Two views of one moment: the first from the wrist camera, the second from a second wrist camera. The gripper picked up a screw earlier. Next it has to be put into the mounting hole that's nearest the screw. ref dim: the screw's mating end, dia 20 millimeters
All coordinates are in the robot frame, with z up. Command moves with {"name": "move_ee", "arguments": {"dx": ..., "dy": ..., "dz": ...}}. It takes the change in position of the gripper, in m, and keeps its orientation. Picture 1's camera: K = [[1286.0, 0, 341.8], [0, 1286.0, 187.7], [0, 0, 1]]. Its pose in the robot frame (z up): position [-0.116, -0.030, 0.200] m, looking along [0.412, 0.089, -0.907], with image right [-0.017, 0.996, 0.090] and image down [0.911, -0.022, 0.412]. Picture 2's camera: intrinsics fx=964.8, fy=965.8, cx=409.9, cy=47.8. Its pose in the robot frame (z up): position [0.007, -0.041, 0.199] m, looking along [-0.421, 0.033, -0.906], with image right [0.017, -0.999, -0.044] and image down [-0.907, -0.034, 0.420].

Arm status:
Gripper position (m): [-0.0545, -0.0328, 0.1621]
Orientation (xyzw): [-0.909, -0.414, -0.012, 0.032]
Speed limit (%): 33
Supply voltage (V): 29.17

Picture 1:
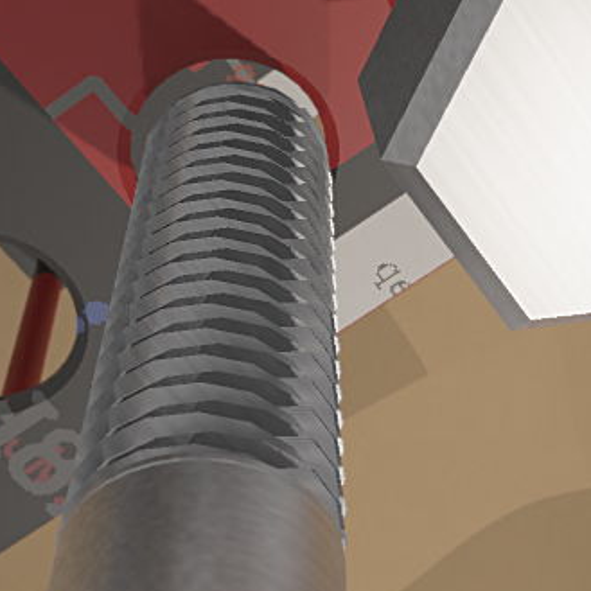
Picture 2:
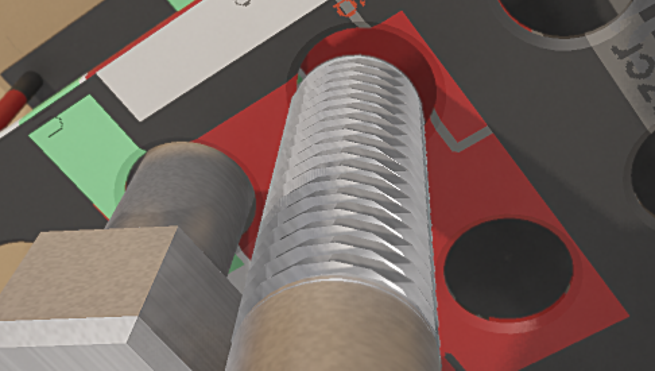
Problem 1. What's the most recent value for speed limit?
33%

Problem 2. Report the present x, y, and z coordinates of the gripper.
[-0.0545, -0.0328, 0.1621]

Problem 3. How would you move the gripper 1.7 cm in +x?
{"name": "move_ee", "arguments": {"dx": 0.0170, "dy": 0.0000, "dz": 0.0000}}
